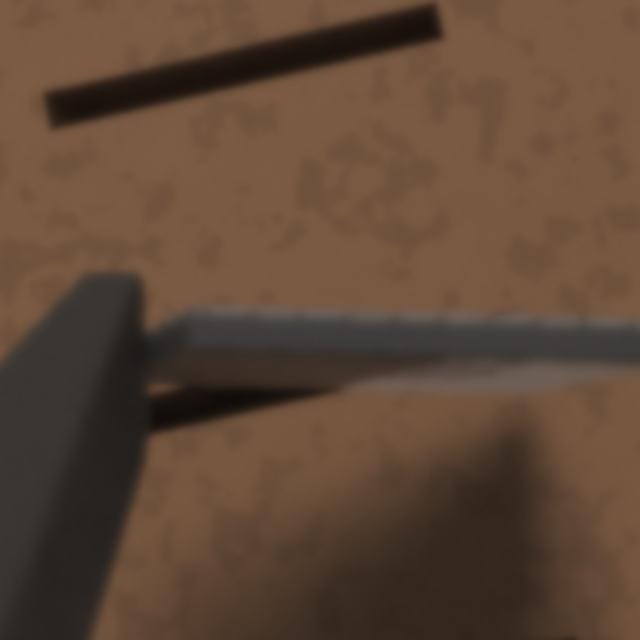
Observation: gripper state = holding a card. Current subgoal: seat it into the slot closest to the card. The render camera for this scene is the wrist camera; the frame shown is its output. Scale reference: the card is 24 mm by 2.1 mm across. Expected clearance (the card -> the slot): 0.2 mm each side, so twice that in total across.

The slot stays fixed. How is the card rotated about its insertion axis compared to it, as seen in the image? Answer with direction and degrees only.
clockwise 13 degrees
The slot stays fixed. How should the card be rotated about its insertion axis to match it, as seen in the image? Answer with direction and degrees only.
counterclockwise 13 degrees
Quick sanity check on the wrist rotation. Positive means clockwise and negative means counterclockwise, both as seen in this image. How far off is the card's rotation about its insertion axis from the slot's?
13°
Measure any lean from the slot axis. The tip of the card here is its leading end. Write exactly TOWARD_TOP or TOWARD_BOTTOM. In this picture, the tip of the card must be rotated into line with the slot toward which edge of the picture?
TOWARD_BOTTOM
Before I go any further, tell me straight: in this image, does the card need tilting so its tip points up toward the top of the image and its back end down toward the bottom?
No
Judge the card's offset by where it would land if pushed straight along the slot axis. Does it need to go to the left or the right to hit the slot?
left
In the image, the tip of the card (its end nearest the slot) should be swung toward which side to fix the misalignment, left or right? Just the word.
right
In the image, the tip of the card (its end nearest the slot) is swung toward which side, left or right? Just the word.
left
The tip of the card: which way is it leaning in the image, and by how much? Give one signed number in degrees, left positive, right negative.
18°
